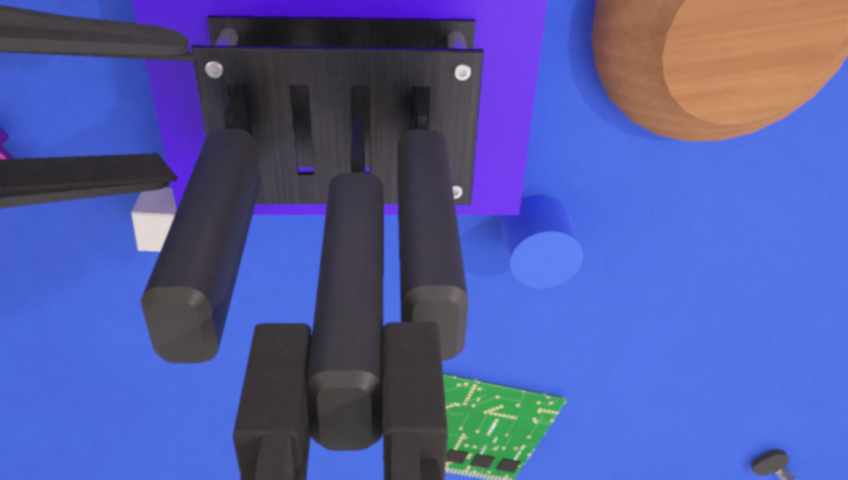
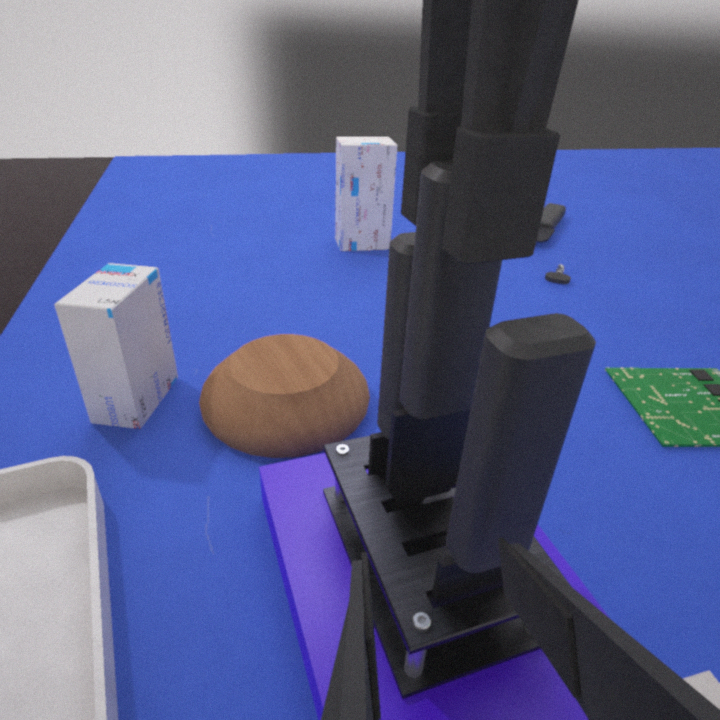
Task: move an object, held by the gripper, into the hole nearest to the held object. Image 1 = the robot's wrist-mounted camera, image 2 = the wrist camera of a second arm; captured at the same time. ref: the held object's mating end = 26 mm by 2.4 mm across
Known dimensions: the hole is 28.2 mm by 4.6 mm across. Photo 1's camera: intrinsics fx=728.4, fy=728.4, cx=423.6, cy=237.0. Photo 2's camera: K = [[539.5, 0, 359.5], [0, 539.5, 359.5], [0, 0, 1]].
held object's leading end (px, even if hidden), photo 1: [361, 130]
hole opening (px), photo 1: [361, 132]
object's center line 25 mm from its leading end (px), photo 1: [358, 178]
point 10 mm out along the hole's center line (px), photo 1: [360, 150]
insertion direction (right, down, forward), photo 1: [-0.04, -0.60, 0.80]
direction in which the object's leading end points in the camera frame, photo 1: [-0.04, -0.60, 0.80]
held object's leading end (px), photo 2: [423, 496]
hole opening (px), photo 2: [425, 496]
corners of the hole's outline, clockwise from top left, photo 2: [381, 501], [461, 481], [468, 491], [386, 512]
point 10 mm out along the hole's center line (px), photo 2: [428, 474]
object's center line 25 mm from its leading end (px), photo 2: [431, 437]
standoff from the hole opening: 0 mm
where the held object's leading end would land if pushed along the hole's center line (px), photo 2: [423, 497]
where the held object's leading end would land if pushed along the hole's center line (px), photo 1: [361, 130]
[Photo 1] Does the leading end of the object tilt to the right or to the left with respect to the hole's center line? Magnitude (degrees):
0 degrees
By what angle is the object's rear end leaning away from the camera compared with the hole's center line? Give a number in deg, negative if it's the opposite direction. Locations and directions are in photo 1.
0
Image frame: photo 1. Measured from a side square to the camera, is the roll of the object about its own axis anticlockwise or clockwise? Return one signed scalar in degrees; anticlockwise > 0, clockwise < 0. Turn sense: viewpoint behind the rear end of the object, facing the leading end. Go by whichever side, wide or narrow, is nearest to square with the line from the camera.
4
